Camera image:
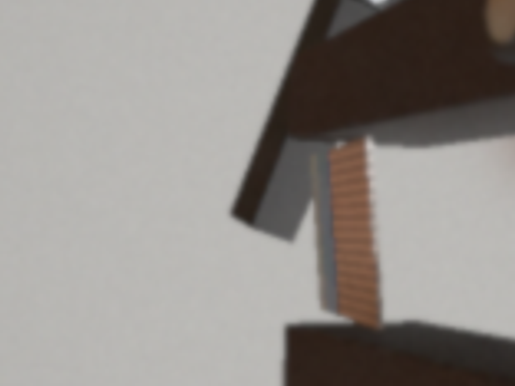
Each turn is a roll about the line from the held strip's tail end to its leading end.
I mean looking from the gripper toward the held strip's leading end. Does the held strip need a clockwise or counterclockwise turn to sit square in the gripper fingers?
Clockwise

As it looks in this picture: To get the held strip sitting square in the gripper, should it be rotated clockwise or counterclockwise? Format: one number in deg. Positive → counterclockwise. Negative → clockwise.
-5

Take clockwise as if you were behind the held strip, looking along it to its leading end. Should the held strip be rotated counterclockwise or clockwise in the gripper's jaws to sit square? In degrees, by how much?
Clockwise, 5°
